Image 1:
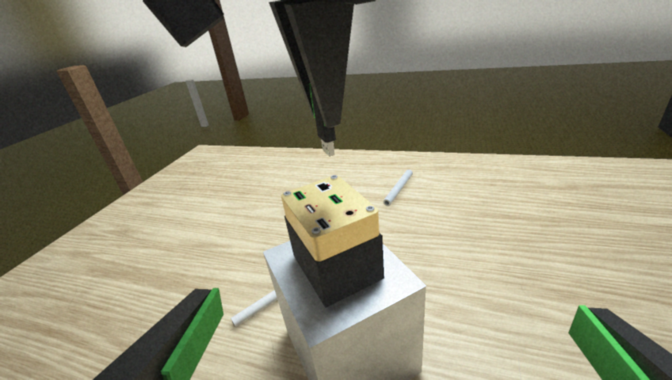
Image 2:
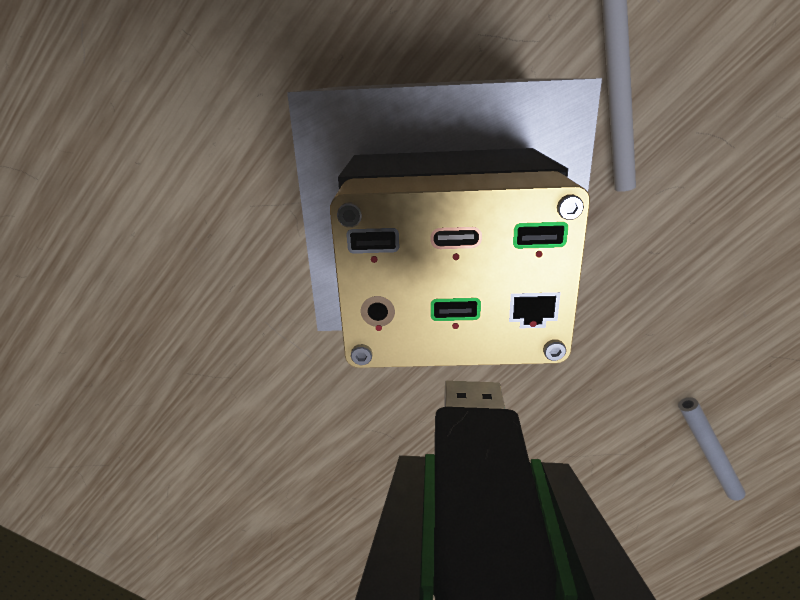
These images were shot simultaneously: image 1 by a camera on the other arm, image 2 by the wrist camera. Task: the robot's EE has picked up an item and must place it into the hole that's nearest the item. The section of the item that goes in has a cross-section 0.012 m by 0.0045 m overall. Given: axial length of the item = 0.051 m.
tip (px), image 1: (328, 152)
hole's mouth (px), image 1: (335, 199)
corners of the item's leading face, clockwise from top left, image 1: (322, 150), (328, 148), (335, 155), (329, 157)
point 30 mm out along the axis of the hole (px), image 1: (331, 166)
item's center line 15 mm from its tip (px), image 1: (326, 134)
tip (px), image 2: (471, 389)
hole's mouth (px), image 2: (455, 309)
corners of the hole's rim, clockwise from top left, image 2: (434, 302), (477, 300), (476, 316), (434, 317)
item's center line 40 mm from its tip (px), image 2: (489, 547)
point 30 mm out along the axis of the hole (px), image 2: (466, 363)
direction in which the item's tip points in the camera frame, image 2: [0.07, -0.40, 0.91]
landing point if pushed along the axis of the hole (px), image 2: (456, 308)
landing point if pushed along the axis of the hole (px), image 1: (335, 199)

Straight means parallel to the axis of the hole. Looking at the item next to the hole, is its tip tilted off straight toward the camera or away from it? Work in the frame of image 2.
Its tip is tilted off away from the camera.

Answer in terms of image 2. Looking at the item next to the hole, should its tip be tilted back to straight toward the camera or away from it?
Its tip should be tilted back toward the camera.

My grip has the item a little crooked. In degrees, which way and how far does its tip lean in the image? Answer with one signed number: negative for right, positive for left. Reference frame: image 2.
-2.7°

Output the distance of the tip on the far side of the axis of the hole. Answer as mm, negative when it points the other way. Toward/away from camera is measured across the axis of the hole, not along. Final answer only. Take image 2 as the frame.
-0.3
